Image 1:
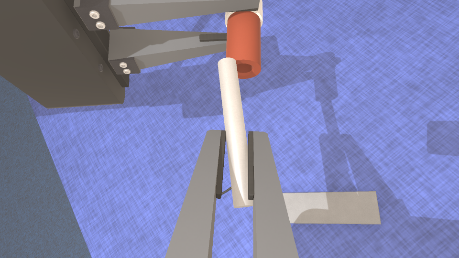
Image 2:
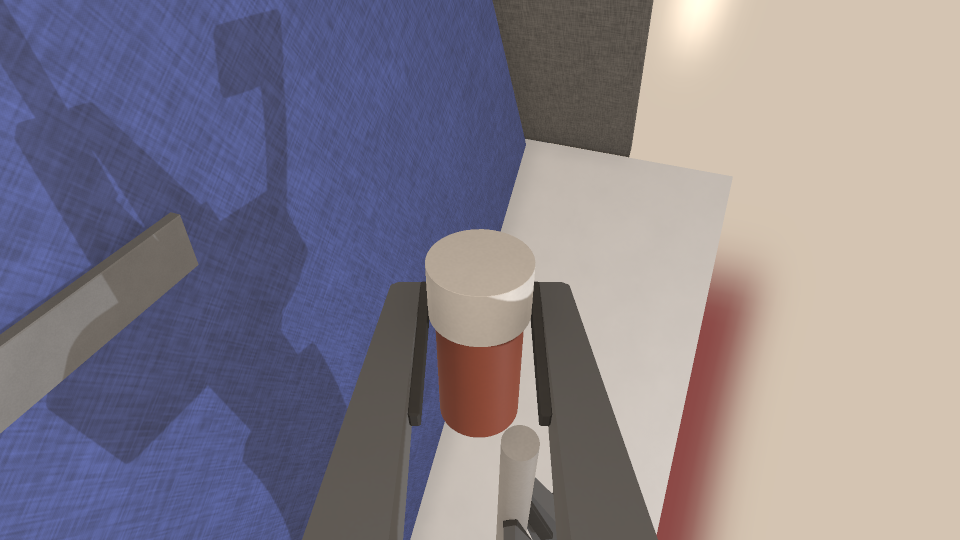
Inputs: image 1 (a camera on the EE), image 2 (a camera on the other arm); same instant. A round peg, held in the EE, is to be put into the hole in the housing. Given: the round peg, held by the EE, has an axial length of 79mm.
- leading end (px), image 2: [520, 442]
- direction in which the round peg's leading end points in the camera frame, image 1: [-0.11, -0.93, 0.34]
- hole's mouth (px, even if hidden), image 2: [479, 404]
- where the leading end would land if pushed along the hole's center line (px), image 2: [520, 435]
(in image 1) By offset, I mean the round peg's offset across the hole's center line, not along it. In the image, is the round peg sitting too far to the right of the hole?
No
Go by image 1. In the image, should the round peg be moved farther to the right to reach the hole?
Yes
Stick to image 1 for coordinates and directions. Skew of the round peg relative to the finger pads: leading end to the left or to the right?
left
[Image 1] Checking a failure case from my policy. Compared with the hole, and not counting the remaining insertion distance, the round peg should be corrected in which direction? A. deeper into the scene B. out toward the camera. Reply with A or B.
A
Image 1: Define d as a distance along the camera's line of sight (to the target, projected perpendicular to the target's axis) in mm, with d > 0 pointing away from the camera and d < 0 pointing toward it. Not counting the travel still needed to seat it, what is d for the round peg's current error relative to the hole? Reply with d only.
-12
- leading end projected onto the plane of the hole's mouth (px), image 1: [227, 58]
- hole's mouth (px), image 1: [243, 69]
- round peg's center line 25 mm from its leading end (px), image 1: [231, 102]
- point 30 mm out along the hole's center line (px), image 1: [242, 115]
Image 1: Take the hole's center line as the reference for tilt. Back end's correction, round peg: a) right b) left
b
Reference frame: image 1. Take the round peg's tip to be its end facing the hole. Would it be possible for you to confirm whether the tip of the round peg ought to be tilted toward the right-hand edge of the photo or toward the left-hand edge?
It ought to be tilted toward the right-hand edge.
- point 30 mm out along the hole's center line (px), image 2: [478, 465]
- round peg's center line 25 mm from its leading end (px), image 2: [516, 482]
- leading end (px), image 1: [226, 62]
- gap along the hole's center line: 3 mm
